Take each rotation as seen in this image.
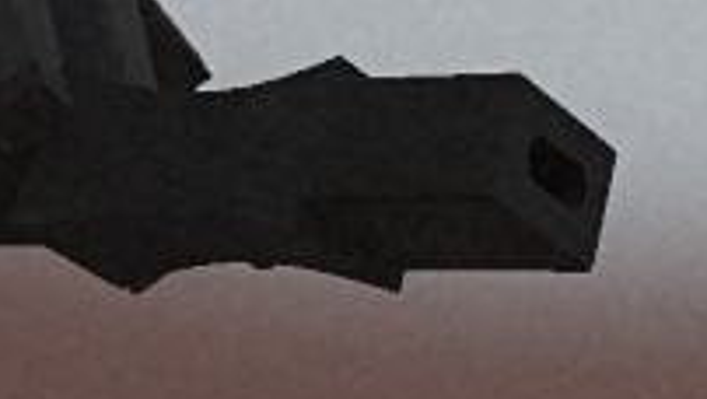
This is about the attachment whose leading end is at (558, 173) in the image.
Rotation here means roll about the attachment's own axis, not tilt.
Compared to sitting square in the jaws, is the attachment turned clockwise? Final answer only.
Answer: no
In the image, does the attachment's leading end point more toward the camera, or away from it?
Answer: toward
